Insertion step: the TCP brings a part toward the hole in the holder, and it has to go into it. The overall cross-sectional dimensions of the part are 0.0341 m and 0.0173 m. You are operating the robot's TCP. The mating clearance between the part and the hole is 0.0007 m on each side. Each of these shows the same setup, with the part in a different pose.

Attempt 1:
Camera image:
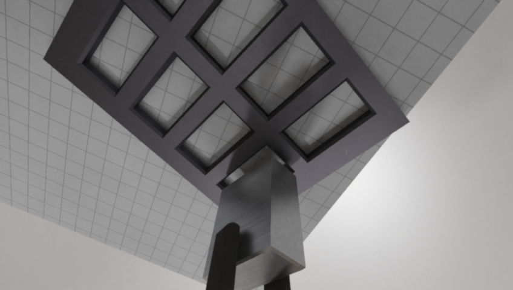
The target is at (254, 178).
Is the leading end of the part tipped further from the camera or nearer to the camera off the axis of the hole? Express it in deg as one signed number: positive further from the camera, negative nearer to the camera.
-10

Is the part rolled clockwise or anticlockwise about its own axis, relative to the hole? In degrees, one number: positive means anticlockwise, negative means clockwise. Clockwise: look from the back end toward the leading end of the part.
-1

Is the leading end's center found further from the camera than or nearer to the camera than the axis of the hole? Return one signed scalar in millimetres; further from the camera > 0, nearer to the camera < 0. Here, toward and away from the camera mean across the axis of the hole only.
-3

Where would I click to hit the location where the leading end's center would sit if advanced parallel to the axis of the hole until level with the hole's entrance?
(259, 175)

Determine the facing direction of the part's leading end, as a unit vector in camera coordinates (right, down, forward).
[0.05, -0.60, 0.80]

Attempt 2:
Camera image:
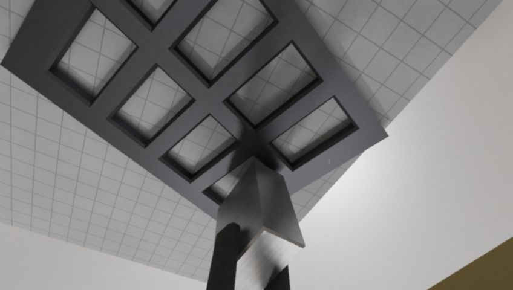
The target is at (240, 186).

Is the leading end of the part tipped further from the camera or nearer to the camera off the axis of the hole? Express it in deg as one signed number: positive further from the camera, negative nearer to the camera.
7

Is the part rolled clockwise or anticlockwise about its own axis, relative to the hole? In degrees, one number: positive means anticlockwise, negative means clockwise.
14

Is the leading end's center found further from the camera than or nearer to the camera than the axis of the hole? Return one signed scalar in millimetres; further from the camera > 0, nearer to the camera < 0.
-1

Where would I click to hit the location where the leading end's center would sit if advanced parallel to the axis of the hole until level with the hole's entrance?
(250, 184)

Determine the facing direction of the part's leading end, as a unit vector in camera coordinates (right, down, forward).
[-0.07, -0.42, 0.90]

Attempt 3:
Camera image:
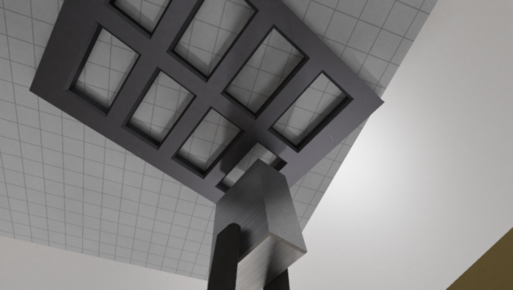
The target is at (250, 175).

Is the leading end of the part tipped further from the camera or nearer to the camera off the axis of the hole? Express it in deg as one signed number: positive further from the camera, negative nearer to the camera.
-1

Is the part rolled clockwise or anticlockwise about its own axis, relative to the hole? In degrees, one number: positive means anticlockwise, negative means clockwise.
0

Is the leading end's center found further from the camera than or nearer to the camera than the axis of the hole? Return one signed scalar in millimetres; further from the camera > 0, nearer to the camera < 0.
0

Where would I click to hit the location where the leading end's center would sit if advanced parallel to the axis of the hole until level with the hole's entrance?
(250, 174)

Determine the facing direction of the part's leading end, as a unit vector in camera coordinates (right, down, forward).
[-0.07, -0.48, 0.88]

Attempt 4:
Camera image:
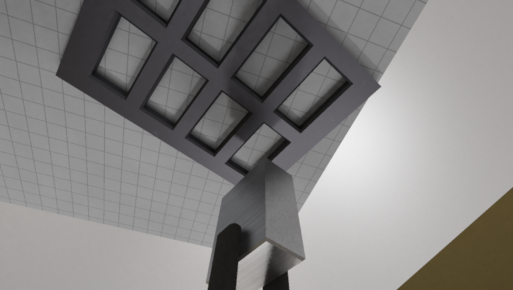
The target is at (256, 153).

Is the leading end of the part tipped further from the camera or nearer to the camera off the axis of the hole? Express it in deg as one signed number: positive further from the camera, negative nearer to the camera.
0

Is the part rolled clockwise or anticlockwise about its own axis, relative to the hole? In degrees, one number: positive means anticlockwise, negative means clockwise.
0

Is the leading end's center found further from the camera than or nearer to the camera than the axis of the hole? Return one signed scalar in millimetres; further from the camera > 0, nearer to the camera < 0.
0

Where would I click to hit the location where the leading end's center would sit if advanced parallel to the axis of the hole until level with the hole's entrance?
(256, 153)

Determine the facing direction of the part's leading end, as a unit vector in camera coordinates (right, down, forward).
[0.02, -0.53, 0.85]

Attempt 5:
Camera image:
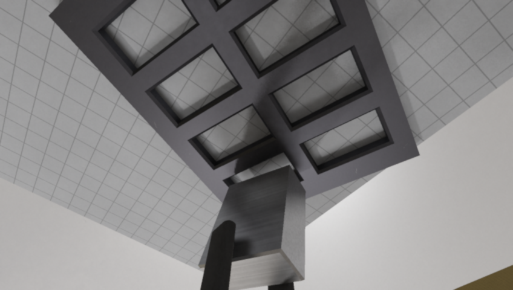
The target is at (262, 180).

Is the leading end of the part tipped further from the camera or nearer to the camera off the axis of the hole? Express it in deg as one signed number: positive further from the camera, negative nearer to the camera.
-1

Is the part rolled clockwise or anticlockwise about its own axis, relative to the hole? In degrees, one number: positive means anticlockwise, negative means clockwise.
-2

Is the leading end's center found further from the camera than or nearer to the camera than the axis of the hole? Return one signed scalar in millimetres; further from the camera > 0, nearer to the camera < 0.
-2

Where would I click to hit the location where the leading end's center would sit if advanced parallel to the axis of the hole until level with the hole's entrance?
(267, 177)

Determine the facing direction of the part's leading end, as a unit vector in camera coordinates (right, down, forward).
[0.17, -0.53, 0.83]

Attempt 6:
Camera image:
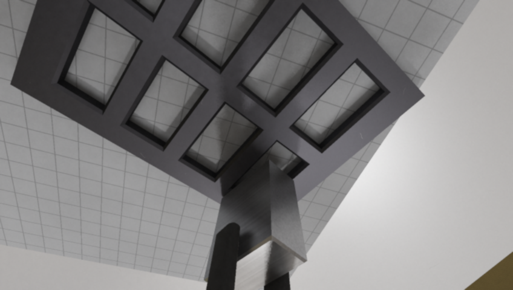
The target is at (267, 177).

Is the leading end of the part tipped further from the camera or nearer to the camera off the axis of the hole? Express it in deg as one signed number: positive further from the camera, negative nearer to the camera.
1

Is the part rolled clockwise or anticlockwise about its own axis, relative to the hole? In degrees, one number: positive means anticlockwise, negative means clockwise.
-5

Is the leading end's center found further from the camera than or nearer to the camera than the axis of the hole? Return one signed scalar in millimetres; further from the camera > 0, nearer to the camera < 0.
6

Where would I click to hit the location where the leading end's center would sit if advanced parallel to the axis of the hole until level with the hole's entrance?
(256, 187)

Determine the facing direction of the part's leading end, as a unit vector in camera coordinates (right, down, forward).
[0.03, -0.49, 0.87]

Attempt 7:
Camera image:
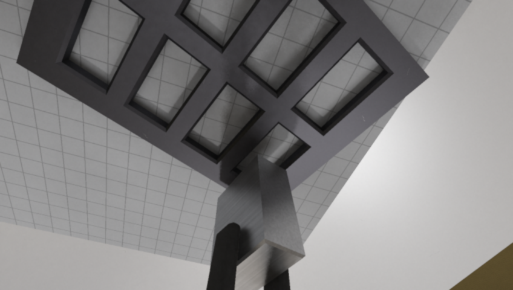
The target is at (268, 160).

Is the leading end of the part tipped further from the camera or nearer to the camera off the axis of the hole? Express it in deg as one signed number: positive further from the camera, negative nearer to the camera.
-3

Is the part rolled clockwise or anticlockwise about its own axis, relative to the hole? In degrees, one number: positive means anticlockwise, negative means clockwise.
3

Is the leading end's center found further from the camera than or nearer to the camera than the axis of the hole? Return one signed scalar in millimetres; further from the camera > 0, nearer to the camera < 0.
10

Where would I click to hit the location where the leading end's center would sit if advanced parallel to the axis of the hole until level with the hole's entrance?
(251, 175)

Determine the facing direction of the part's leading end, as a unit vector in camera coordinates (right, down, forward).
[-0.05, -0.56, 0.82]
